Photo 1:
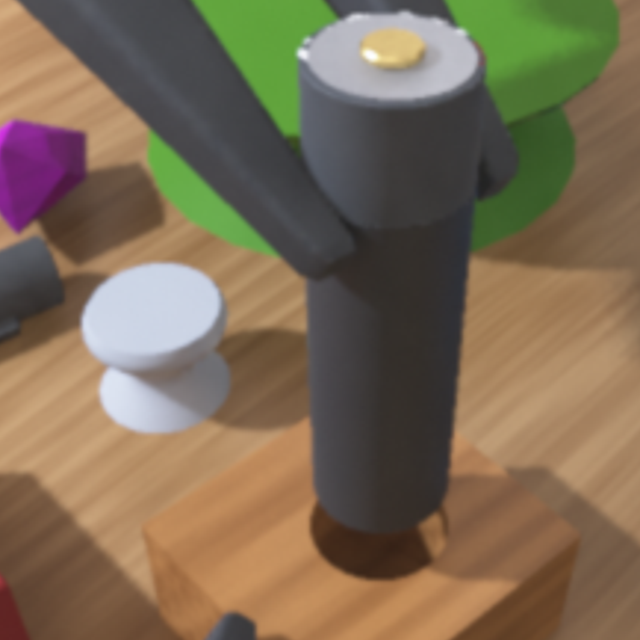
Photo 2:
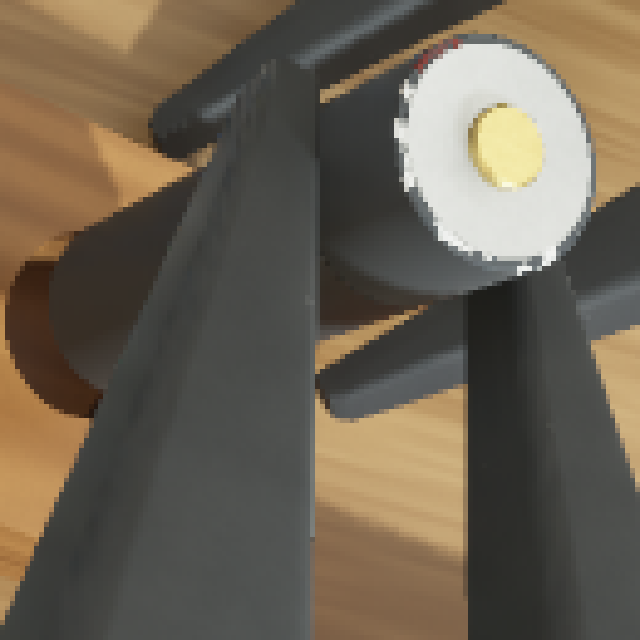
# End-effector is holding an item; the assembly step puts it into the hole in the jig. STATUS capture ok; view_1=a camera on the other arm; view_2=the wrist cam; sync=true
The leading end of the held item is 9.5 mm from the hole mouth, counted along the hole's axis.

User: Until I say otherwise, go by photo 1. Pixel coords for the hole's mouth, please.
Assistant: (379, 523)
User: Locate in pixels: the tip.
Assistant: (380, 480)
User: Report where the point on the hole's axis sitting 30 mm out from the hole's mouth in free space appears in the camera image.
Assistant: (383, 372)
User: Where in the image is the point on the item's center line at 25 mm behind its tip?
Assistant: (384, 346)
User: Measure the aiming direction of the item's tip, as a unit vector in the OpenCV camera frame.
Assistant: [-0.01, 0.57, 0.82]
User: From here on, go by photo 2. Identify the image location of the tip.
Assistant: (132, 307)
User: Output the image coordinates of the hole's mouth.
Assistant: (94, 324)
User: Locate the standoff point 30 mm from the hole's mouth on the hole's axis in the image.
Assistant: (226, 267)
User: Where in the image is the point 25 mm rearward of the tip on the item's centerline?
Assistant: (249, 257)
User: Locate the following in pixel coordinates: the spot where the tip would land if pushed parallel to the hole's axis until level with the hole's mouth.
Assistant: (94, 323)
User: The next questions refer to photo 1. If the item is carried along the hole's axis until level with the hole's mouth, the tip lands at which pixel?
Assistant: (379, 523)
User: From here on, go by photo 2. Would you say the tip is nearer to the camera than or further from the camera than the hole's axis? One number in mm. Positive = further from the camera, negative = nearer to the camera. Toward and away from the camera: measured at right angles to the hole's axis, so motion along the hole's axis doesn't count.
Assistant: 0
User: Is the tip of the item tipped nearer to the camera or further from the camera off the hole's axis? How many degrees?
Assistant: 0°
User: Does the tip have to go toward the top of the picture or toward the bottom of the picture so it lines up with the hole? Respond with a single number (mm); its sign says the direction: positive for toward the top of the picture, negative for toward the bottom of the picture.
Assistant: 0
